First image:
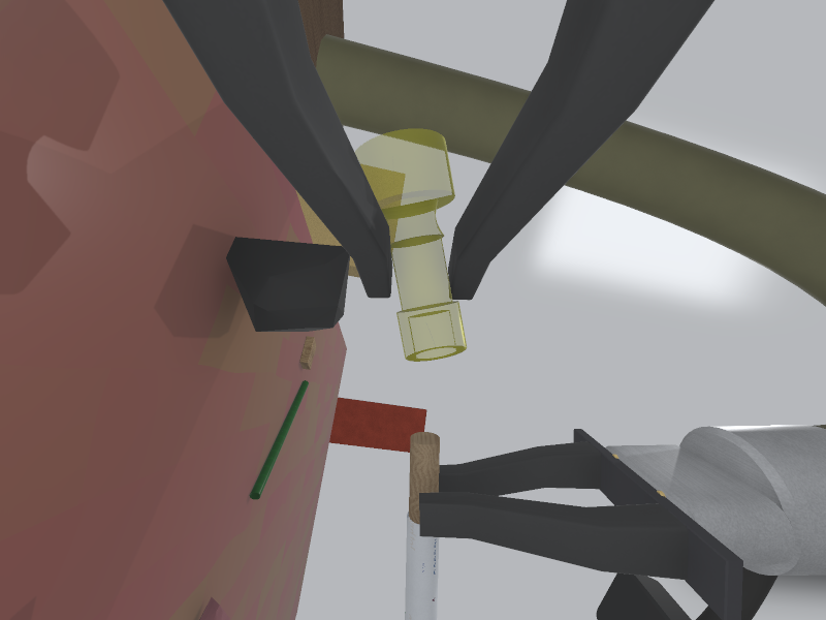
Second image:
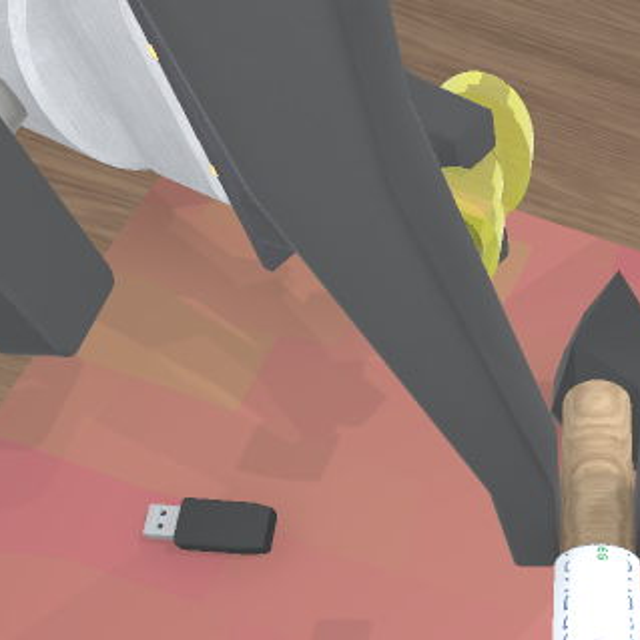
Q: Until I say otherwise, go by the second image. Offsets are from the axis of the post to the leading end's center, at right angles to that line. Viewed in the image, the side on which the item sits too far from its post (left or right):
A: Left
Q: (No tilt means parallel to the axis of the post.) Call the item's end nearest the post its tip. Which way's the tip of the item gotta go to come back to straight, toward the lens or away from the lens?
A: Away
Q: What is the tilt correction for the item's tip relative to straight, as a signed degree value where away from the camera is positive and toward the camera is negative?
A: +12°
